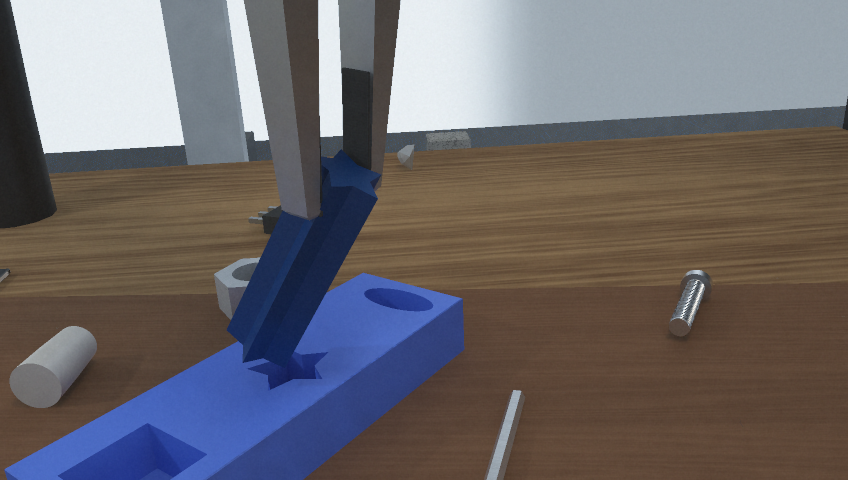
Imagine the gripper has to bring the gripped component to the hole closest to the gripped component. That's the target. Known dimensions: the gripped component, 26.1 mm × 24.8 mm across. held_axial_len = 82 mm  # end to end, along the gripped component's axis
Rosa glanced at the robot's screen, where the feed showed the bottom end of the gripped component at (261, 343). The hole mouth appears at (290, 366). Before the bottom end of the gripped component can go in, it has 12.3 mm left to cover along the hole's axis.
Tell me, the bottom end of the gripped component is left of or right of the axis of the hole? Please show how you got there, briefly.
Leading end at (261, 343), hole at (290, 366)
Gap along the axis ≈ 12.3 mm
Pushed straight in, it lands at (265, 371)
Its miss has a component of 25.4 px left
Scale that way ≈ 2.67 px/mm
Offset = 25.4 / 2.67 = 9.5 mm
Answer: Left

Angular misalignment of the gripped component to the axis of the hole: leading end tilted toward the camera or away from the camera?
Away

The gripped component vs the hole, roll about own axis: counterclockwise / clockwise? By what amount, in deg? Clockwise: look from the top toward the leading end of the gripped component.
Counterclockwise, 1°

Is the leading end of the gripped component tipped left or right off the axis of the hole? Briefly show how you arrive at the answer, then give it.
Leading end at (261, 343)
50 mm back along its center line: (311, 245)
If it were straight, that would be at (242, 218)
The difference has a component of 63.1 px right
At about 2.94 px/mm, that's 63.1 / 2.94 = 21.5 mm
Its top leans asin(21.5 / 50) = 25° that way, so its leading end points left
Answer: Left

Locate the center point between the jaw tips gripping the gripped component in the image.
(333, 202)

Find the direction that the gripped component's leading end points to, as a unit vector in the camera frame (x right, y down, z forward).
[-0.46, 0.74, 0.49]
